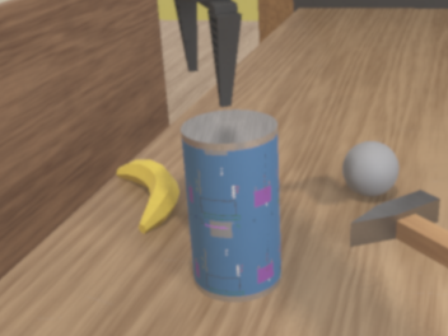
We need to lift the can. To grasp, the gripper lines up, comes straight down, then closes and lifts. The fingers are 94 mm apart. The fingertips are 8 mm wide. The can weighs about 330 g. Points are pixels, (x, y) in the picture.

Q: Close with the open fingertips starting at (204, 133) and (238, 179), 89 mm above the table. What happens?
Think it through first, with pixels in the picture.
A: Way in: a finger hits the can at (231, 135).
Answer: A finger hits the can on the way in.
